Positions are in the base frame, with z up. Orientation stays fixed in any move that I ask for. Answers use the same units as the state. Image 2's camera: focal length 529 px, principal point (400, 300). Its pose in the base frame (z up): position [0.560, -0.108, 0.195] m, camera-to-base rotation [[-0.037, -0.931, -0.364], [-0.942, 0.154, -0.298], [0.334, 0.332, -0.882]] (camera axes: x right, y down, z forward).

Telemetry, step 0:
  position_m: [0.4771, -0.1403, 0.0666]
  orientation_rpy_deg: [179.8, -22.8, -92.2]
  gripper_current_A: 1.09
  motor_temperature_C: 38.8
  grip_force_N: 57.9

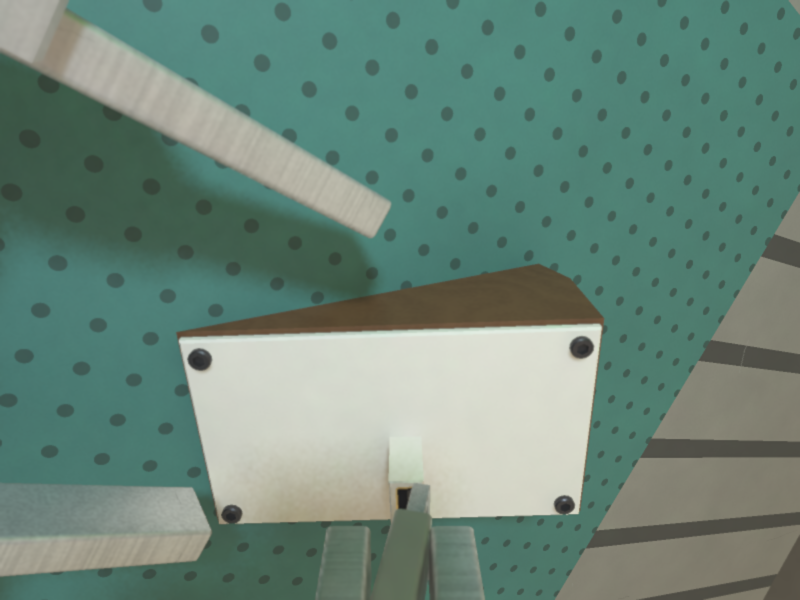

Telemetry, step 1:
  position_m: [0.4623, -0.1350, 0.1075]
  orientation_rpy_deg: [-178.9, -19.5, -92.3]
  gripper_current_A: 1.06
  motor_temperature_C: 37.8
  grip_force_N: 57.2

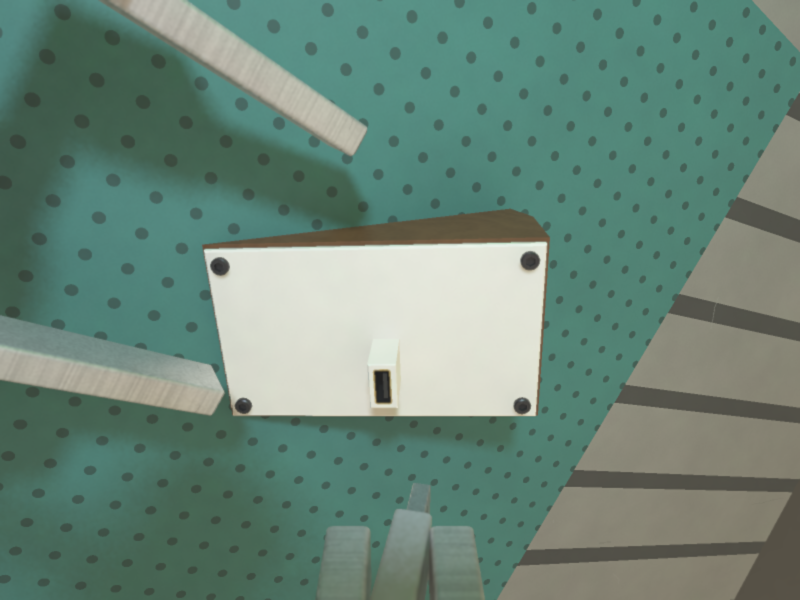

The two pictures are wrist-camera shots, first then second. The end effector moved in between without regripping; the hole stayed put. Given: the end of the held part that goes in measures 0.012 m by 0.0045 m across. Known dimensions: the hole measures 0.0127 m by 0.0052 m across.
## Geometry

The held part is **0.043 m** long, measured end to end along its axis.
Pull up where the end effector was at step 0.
[0.4771, -0.1403, 0.0666]
